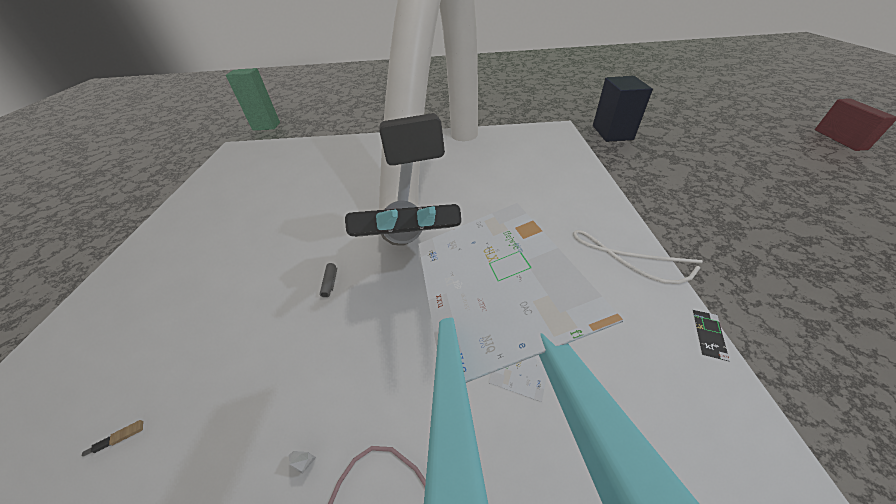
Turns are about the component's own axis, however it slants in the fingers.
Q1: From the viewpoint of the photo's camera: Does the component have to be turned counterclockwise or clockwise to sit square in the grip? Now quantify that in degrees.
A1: 15° clockwise

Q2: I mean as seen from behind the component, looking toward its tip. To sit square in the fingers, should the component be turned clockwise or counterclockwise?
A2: clockwise

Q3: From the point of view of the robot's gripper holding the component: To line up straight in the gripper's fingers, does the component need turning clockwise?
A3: yes
